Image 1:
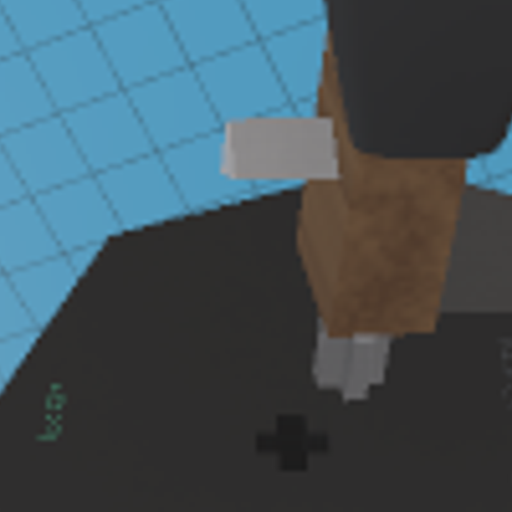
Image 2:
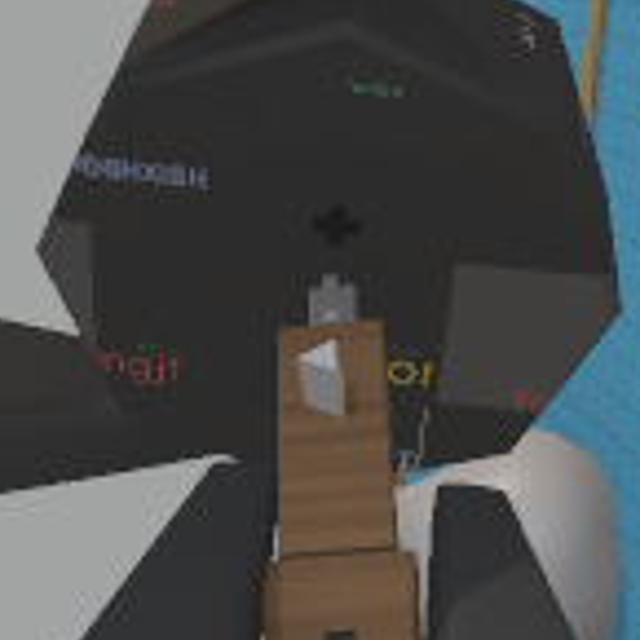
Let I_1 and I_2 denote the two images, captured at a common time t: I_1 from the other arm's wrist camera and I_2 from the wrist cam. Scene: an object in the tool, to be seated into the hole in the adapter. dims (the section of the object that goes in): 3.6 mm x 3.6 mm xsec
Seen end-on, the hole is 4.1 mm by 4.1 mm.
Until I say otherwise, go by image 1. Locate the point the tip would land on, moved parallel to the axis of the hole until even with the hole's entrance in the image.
[343, 439]
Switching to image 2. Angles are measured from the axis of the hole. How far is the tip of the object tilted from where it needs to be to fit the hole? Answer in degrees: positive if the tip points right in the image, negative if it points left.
-6°
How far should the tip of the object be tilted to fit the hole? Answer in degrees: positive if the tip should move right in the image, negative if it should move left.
+6°
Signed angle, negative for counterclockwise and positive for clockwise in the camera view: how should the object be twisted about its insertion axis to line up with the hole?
10°
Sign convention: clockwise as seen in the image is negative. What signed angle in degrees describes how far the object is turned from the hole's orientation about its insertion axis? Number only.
10
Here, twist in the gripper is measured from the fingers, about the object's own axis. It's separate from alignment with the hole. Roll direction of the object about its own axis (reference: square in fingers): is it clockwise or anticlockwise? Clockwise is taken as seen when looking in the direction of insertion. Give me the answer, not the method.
anticlockwise
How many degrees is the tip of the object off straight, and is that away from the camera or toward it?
5°, toward the camera
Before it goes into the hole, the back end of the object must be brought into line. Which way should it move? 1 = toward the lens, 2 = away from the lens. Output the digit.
1
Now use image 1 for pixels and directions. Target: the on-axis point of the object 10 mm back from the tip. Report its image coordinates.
[372, 232]
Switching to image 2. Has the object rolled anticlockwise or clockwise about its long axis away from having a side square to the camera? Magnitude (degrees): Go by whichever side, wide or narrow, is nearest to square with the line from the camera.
Can't tell exactly from this view: probably between 15° clockwise and 15° anticlockwise. A closer look or another angle would help.
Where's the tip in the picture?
[332, 291]
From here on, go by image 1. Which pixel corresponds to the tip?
[347, 378]
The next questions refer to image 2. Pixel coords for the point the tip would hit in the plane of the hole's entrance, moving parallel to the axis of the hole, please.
[337, 254]
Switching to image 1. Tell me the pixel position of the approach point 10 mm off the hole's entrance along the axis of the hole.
[295, 319]
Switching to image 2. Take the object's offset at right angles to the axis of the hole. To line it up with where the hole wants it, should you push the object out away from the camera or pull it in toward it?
Pull in
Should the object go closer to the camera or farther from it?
Closer
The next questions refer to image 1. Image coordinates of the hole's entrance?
[292, 443]
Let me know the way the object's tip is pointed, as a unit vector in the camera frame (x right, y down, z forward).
[-0.18, 0.85, 0.49]
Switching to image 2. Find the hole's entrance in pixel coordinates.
[336, 226]
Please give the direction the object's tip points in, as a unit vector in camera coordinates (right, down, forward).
[-0.06, -0.56, 0.83]
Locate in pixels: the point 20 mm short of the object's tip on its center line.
[337, 482]
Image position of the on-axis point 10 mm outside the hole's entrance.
[325, 300]
